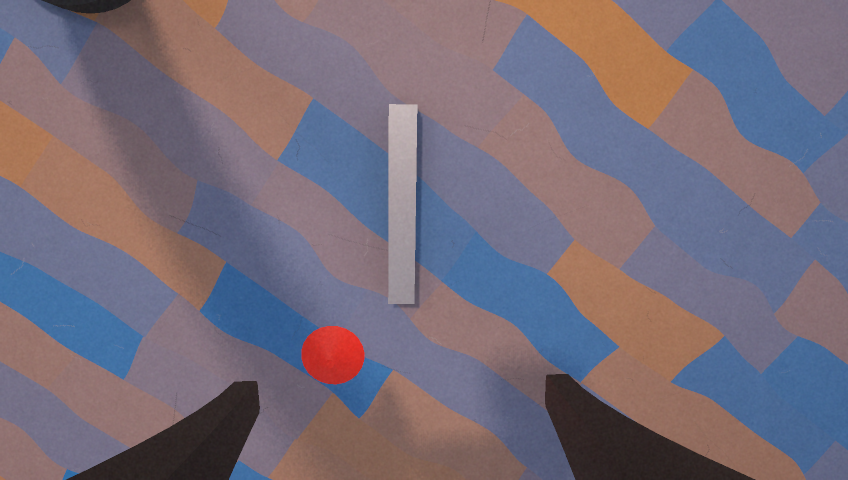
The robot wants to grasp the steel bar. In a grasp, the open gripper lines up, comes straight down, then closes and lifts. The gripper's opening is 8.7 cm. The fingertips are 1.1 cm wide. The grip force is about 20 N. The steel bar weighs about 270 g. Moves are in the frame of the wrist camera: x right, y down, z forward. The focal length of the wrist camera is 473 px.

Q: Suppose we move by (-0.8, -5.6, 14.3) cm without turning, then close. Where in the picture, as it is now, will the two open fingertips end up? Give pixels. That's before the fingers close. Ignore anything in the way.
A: (327, 225) and (471, 222)

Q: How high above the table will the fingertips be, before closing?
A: 2.0 cm

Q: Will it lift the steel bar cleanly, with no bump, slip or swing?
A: No
